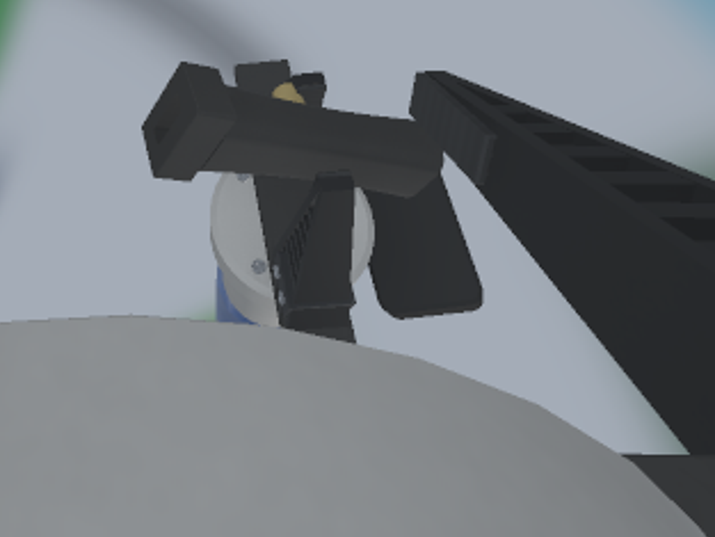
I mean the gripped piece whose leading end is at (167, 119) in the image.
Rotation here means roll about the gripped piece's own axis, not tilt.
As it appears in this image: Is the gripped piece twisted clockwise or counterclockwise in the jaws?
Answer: Counterclockwise

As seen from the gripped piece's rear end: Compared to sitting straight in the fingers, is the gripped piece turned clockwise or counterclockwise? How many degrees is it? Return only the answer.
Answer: Clockwise, 16 degrees

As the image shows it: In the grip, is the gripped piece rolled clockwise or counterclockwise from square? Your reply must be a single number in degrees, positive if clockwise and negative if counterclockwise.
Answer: -16
